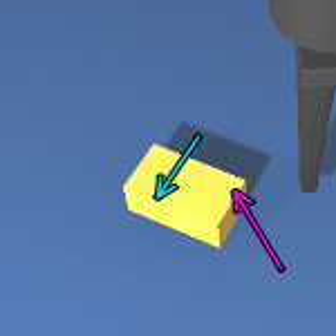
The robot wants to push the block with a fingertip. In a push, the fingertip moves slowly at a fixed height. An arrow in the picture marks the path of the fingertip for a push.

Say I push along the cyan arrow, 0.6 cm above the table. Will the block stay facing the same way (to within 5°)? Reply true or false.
false
